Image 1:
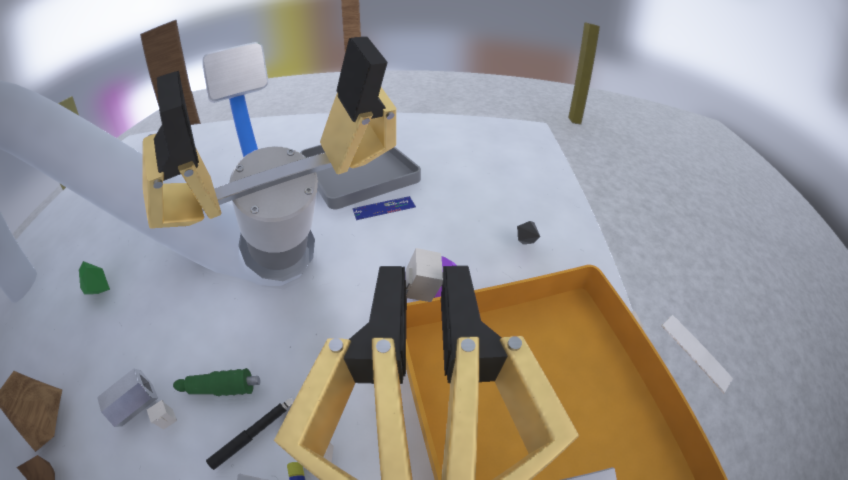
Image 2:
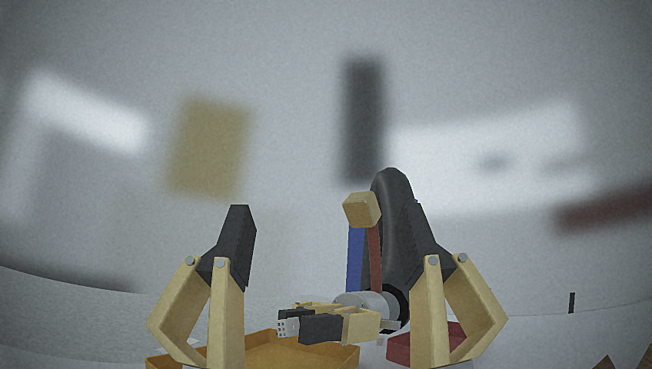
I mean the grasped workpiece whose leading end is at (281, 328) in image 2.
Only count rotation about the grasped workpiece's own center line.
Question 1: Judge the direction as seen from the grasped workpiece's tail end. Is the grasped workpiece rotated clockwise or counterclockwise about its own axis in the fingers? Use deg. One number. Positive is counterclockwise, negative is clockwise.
-19
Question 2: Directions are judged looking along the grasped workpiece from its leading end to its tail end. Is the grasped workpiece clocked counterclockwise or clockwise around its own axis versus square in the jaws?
counterclockwise
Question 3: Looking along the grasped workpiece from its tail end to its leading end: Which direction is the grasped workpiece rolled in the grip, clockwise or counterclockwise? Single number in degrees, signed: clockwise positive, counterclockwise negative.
19
